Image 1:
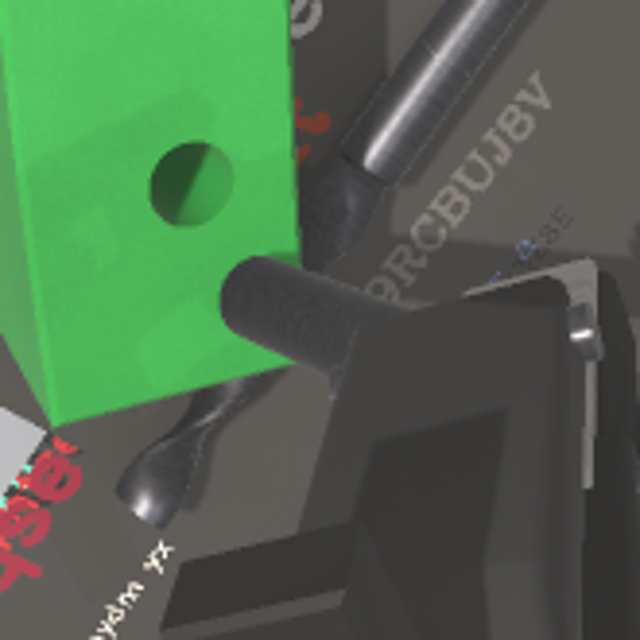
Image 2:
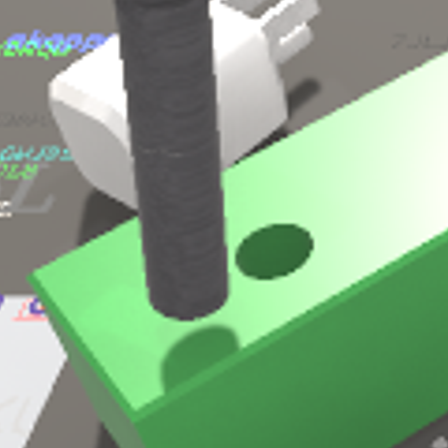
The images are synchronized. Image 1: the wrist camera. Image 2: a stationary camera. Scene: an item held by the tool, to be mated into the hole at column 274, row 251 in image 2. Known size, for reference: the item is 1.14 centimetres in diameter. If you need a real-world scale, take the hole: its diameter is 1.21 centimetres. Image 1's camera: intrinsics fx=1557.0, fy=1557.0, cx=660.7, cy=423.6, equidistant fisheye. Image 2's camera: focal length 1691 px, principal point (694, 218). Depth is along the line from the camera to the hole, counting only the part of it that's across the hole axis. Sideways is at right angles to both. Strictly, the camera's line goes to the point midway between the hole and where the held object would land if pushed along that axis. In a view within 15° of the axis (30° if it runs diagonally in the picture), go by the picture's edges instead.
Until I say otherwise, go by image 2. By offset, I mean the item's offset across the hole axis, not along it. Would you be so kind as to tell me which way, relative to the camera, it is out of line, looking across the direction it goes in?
Toward the camera
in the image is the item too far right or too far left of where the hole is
too far left
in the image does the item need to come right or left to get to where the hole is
right
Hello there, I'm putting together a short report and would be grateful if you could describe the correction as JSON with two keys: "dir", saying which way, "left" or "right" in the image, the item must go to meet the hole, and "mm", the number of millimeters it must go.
{"dir": "right", "mm": 13.8}
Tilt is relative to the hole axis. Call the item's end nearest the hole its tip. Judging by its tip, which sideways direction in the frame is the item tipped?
Left
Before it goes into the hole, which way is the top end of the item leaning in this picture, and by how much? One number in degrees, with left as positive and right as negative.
-12°
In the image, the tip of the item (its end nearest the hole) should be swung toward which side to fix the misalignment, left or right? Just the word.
right
